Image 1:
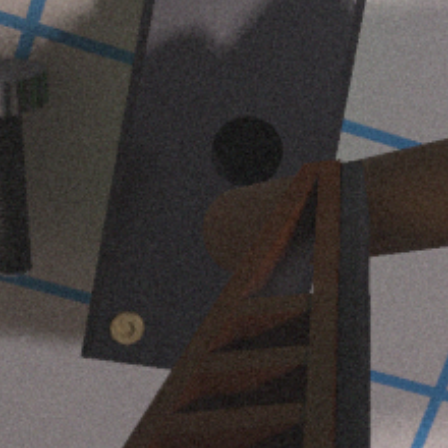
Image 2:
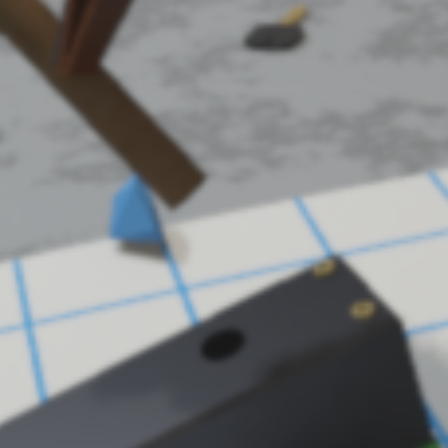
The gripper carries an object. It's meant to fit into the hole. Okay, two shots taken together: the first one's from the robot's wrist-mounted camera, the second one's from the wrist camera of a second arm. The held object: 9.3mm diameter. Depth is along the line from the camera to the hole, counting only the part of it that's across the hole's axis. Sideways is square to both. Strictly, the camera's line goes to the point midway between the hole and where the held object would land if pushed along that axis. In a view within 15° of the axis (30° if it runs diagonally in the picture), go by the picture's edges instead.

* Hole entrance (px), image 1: [247, 151]
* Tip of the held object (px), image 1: [241, 231]
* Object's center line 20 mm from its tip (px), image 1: [340, 212]
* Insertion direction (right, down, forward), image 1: [-0.16, -0.10, 0.98]
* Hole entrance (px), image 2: [222, 344]
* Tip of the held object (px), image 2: [189, 193]
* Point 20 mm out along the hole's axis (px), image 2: [191, 265]
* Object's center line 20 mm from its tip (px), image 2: [113, 114]
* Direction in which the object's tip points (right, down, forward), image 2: [0.63, 0.68, 0.37]
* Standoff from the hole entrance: 34.5 mm
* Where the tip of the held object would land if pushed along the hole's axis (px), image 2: [242, 336]
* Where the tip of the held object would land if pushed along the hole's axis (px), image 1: [238, 181]
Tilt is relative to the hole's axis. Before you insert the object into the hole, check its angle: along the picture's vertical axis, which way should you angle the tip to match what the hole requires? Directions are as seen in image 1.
Up
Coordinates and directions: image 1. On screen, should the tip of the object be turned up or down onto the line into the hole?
up
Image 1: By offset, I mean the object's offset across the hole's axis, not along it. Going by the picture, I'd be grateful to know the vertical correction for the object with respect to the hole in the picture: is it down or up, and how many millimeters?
Up, 4.0 mm
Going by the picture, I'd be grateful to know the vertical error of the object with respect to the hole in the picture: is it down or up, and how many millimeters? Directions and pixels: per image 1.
Down, 4.0 mm
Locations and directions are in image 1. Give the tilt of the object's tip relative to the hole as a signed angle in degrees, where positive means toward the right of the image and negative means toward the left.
-28°
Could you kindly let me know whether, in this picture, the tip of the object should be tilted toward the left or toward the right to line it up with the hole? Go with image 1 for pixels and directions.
The tip should be tilted toward the right.
